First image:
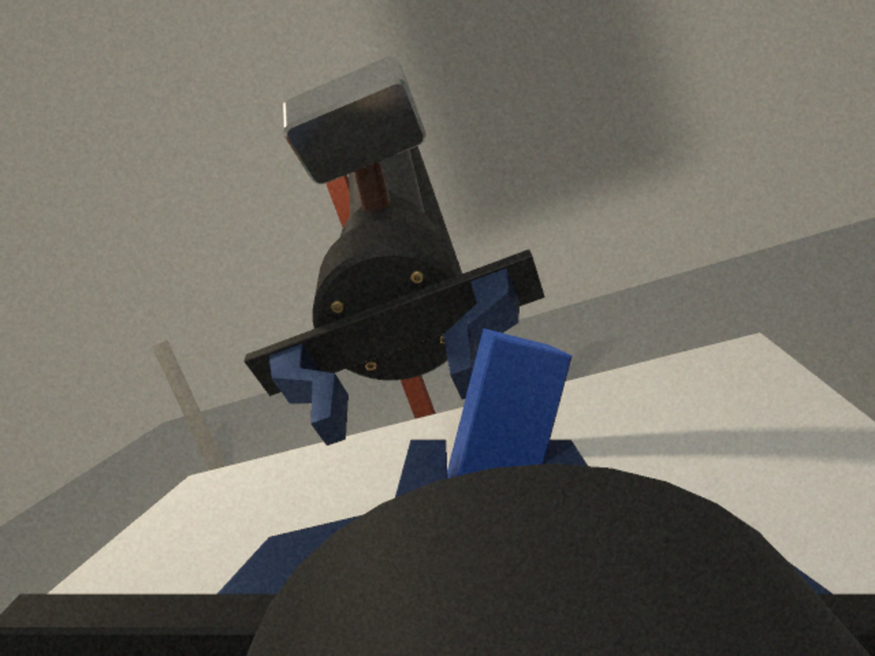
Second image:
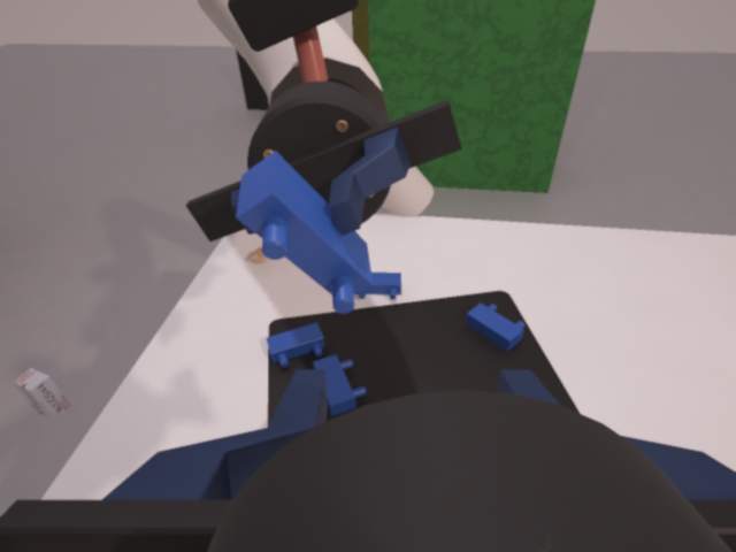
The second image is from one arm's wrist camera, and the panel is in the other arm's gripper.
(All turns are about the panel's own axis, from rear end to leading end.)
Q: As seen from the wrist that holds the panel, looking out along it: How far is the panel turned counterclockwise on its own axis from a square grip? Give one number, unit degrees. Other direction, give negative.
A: -14
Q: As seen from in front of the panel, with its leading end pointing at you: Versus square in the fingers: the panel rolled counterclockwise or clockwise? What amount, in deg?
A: counterclockwise, 14°
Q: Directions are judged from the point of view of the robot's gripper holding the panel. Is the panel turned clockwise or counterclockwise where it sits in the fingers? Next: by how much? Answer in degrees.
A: clockwise, 14°
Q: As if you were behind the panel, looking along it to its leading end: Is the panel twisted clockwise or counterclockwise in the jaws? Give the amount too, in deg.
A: clockwise, 14°
